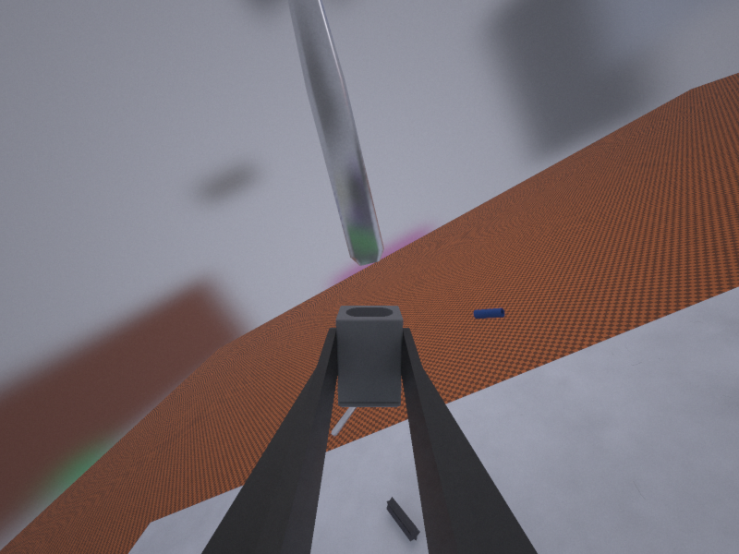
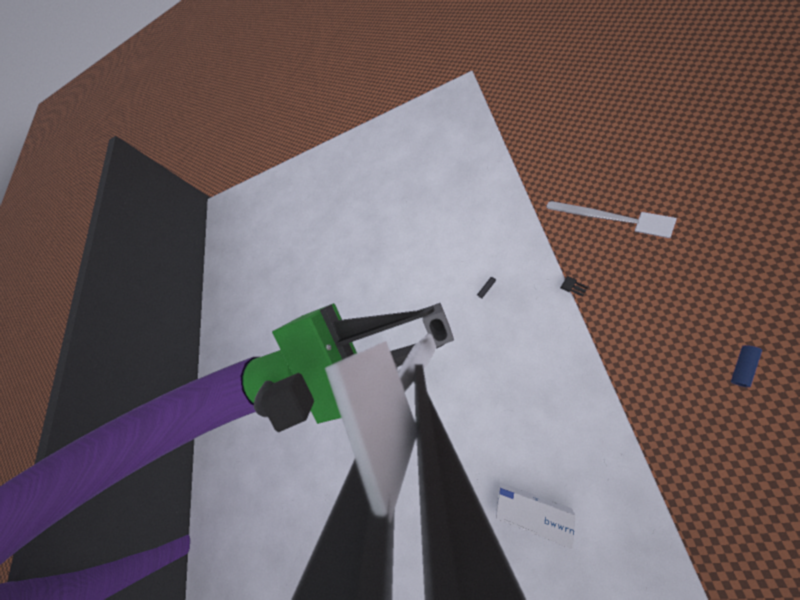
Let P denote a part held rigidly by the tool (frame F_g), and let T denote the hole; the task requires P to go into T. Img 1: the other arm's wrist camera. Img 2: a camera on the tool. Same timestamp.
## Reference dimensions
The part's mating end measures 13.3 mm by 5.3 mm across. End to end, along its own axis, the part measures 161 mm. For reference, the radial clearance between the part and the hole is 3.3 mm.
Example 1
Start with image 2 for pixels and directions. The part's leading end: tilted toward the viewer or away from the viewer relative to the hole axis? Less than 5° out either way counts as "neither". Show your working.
Leading end at [431, 341]
50 mm back along its center line: [423, 352]
If it were straight, that would be at [433, 370]
The difference has a component of 18.5 px toward the viewer
At about 1.66 px/mm, that's 18.5 / 1.66 = 11.1 mm
Its rear end leans asin(11.1 / 50) = 13° that way, so its leading end points away from the viewer
Final answer: away
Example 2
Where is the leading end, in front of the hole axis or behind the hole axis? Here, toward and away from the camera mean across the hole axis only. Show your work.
Image 2: leading end at [431, 341], hole at [438, 330]
Image 1: leading end at [369, 263], hole at [369, 311]
Let g be the gap along the axis, d the offset away from image 2's camera, and s the offset to the right in image 2
s ≈ -6.5 mm
In image 2 it looks 7.8 mm out along the axis: 0.29 g + 0.96 d + 0.05 s = 7.8
In image 1 it looks 18.4 mm out along the axis: 0.94 g - 0.08 d + 0.32 s = 18.4
Solving: g = 21.9 mm, d = 1.8 mm
Final answer: behind
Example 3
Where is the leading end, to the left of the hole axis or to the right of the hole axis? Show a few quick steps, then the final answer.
Leading end at [431, 341], hole at [438, 330]
Gap along the axis ≈ 21.9 mm
Pushed straight in, it lands at [430, 332]
Its miss has a component of 8.1 px to the left
Scale that way ≈ 1.23 px/mm
Offset = 8.1 / 1.23 = 6.6 mm
Final answer: left
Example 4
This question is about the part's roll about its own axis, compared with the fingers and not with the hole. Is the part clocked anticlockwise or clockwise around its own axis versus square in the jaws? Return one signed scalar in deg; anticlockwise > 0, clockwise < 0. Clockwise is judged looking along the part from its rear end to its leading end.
20
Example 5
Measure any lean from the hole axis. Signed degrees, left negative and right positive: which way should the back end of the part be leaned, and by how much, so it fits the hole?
+5°
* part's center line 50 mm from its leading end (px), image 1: [334, 121]
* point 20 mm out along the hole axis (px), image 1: [369, 265]
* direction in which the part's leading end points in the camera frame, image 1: [0.24, 0.95, 0.22]
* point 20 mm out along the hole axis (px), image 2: [439, 337]
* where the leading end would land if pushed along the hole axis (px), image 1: [369, 317]
